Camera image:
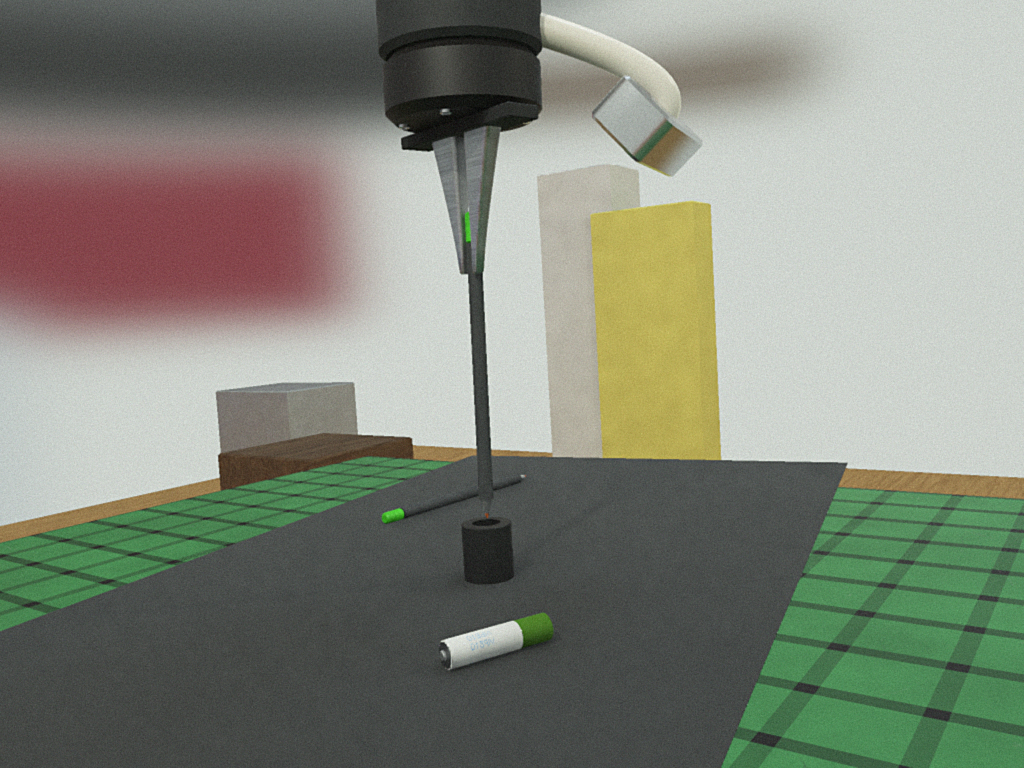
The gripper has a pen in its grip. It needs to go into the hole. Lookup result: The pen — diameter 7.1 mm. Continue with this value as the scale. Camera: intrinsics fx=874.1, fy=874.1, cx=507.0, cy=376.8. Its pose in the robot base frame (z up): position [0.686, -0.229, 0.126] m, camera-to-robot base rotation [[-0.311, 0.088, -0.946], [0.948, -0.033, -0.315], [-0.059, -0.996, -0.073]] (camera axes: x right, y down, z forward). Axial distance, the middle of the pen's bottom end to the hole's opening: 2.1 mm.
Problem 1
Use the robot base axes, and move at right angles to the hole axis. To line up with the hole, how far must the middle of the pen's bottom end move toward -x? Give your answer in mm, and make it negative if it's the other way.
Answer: 0

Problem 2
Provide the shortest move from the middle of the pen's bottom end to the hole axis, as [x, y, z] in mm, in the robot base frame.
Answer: [0.5, -0.5, 0.0]

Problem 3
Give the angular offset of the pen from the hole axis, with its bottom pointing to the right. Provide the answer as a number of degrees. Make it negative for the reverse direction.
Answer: -1

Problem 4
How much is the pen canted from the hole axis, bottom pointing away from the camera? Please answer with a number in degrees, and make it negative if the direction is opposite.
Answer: 1

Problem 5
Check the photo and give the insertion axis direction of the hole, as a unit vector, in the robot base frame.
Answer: [0.00, 0.00, -1.00]

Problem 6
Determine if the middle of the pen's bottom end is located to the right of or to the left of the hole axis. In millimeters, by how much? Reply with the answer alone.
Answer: 1 mm right

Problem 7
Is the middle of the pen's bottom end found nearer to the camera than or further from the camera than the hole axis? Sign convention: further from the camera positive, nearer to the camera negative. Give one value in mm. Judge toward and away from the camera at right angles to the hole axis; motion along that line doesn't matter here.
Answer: 0

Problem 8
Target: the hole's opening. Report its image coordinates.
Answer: (486, 522)

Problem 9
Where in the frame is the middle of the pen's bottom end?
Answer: (487, 517)

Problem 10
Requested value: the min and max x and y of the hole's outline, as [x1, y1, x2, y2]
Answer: [471, 519, 500, 526]

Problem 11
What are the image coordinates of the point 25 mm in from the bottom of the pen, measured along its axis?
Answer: (484, 466)

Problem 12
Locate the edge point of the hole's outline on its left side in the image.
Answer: (471, 523)

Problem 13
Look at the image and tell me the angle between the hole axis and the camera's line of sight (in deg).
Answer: 76

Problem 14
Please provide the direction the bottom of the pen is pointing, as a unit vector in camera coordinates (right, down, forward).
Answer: [0.05, 1.00, 0.09]

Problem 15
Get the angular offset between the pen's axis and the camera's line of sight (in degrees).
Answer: 76

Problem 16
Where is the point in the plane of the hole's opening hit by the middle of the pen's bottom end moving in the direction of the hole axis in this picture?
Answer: (487, 522)

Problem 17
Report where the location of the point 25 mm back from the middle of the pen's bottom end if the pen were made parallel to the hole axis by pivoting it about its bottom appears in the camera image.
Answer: (484, 466)

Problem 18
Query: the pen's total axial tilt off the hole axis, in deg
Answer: 1

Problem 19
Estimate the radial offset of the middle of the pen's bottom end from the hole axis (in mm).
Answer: 1
